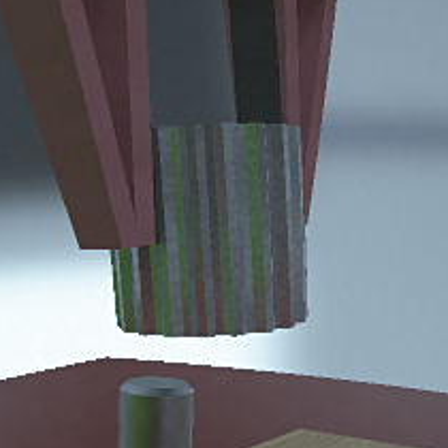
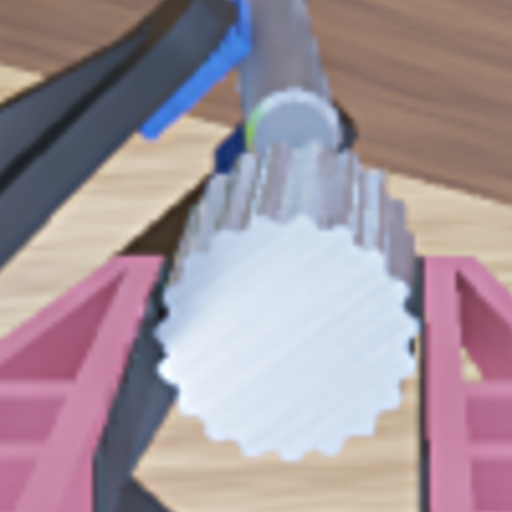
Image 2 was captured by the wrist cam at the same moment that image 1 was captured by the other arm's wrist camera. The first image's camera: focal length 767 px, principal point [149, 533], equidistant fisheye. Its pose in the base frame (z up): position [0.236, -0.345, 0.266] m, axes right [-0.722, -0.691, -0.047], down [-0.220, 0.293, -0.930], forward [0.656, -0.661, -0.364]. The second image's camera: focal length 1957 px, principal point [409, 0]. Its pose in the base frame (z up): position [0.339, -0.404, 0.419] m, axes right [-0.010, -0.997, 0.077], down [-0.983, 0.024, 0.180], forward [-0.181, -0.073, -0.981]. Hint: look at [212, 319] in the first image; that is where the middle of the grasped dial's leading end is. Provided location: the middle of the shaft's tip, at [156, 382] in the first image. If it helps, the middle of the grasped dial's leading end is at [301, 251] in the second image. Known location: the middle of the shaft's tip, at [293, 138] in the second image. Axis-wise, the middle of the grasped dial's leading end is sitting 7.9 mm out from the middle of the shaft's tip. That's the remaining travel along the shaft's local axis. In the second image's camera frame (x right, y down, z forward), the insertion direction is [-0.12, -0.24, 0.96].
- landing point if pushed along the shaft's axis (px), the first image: [208, 392]
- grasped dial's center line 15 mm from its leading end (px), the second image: [290, 316]
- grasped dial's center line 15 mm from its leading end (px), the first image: [203, 175]
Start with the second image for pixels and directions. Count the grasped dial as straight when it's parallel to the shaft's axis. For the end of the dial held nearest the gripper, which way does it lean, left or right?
left
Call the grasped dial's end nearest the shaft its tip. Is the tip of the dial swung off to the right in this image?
Yes.
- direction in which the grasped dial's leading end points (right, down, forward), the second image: [0.00, -0.22, 0.98]
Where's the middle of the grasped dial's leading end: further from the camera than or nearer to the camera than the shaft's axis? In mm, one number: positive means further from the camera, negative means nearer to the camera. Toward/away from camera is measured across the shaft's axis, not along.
+8
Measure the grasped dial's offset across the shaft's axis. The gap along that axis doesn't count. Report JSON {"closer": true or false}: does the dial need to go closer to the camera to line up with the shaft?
{"closer": true}
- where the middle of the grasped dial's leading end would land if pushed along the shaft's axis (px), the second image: [295, 219]
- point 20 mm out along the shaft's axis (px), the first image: [161, 204]
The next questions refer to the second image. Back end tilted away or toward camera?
toward
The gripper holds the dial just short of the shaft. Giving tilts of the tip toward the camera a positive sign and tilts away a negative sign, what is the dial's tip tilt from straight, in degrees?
-2°
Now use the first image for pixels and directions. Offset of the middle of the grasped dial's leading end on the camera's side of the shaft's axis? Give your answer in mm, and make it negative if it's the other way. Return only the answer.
+5
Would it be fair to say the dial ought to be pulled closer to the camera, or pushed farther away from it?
pushed
